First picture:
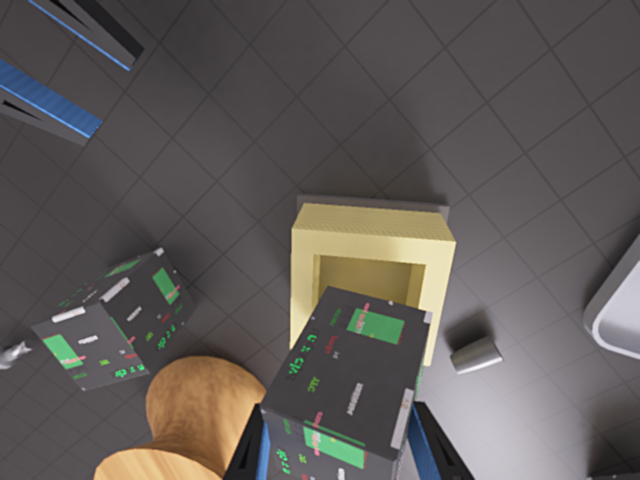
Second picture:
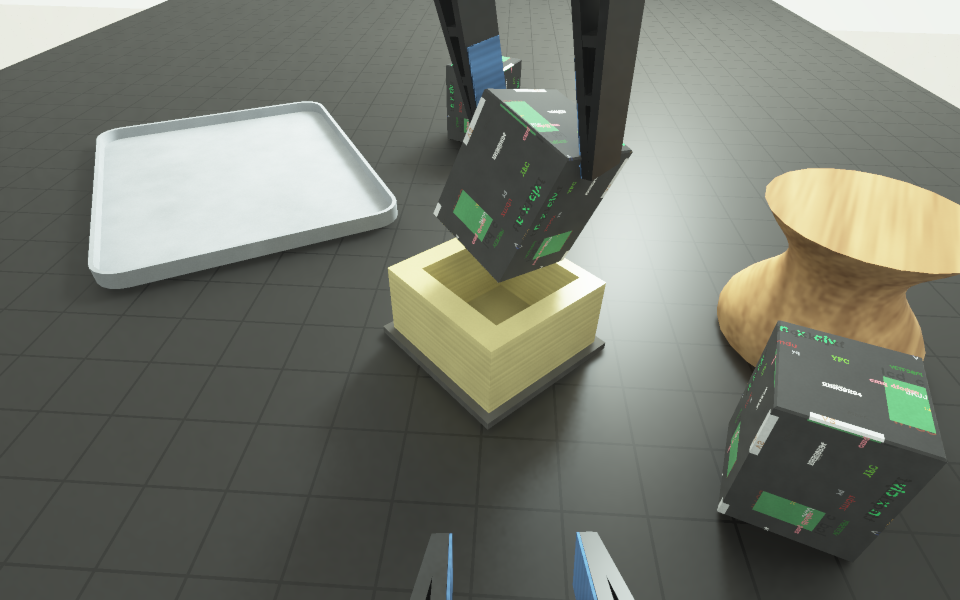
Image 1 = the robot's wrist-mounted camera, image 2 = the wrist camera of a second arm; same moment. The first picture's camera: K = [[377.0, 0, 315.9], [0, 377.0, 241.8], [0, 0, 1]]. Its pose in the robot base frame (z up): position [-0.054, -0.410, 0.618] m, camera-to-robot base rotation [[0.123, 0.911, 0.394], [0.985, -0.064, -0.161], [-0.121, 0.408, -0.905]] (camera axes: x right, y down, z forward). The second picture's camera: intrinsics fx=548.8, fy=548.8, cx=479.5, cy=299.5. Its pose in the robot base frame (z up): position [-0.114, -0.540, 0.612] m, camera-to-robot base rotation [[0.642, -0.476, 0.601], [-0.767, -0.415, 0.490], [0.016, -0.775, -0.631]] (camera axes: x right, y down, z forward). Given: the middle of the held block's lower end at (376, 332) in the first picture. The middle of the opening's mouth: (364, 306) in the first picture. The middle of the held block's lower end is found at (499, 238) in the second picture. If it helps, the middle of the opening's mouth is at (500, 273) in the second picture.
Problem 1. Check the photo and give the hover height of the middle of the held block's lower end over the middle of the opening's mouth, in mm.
13.9 mm
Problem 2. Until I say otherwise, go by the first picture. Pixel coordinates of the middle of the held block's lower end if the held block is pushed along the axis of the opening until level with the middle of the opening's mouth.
(375, 314)
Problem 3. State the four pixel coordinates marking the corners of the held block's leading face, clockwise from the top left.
(329, 285), (431, 311), (420, 375), (333, 348)
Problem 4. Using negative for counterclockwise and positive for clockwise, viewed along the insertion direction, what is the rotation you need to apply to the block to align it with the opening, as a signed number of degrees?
+2°
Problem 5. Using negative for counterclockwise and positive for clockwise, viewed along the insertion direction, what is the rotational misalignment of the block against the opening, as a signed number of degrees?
-2°
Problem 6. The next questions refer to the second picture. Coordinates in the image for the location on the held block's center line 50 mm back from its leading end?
(549, 144)
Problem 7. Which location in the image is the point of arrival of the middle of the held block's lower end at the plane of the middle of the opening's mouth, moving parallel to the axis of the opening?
(498, 263)
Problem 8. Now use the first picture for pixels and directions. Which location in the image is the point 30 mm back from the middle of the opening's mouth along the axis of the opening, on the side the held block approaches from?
(363, 347)
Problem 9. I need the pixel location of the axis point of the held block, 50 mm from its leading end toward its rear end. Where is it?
(337, 435)
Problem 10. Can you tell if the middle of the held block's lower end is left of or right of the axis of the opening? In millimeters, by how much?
right, 5.5 mm
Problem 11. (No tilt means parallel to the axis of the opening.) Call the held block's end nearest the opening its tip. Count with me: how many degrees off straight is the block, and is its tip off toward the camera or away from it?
12 degrees, toward the camera.
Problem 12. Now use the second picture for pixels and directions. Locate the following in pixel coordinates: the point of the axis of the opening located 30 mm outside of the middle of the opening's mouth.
(503, 216)
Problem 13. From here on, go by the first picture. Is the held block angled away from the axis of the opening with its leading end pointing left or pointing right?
right
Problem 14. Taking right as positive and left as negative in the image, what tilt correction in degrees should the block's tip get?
-18°
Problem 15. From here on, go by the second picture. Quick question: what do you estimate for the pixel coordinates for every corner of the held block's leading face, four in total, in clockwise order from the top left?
(434, 215), (500, 202), (560, 260), (497, 282)
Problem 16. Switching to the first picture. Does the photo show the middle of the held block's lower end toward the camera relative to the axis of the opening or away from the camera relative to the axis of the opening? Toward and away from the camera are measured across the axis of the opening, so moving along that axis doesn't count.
away
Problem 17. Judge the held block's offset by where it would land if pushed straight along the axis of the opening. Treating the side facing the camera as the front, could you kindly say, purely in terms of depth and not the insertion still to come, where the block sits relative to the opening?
Behind it
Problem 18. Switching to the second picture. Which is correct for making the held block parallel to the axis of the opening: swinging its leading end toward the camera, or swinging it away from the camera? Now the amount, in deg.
toward, 2°
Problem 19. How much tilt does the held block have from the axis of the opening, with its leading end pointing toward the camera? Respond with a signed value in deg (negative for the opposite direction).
-2
